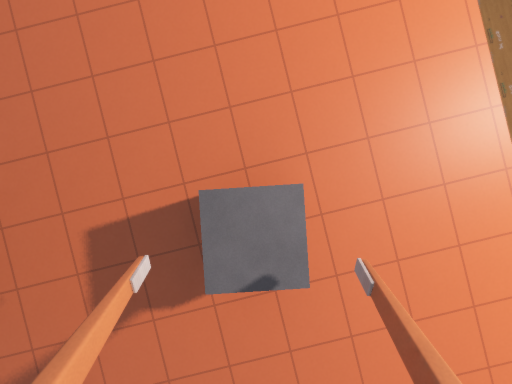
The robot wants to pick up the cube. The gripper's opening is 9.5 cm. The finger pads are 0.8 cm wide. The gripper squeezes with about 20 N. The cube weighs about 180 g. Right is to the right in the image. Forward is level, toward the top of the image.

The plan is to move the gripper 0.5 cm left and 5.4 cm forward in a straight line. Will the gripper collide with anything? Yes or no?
No
